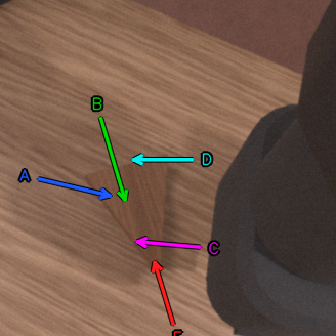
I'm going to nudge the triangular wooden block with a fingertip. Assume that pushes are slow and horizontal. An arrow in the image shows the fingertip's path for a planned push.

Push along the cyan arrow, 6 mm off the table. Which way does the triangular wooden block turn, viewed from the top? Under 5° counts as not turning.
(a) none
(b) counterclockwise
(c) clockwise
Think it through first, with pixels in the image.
The push goes from (192, 159) to (133, 159).
In the image, it goes mostly left.
The center of mass is at (136, 202).
The push's line passes above the center of mass.
Pushing left, above the center of mass, turns it counterclockwise.
Answer: b
